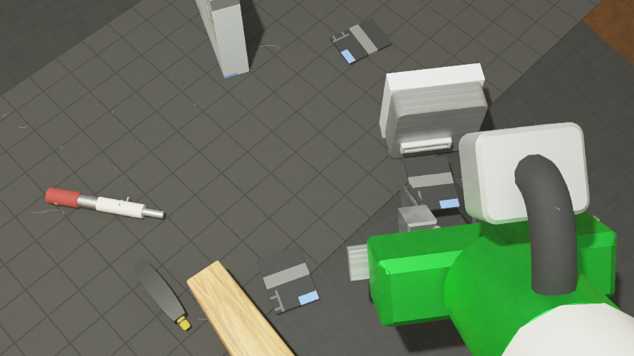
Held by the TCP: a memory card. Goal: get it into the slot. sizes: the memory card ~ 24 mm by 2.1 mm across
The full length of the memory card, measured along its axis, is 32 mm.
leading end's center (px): x=425, y=159
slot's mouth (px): x=426, y=147
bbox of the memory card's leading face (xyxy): [403, 155, 446, 162]
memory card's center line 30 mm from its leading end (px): x=436, y=206
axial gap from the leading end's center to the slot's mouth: 7.7 mm
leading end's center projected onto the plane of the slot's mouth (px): x=422, y=147
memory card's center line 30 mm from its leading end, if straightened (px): x=436, y=207
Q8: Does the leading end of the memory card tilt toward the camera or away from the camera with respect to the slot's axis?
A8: away
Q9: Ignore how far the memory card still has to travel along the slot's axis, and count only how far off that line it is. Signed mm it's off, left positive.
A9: 2.1 mm
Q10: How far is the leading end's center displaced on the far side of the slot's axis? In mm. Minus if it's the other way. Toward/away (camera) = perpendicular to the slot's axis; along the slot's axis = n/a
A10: -1.3
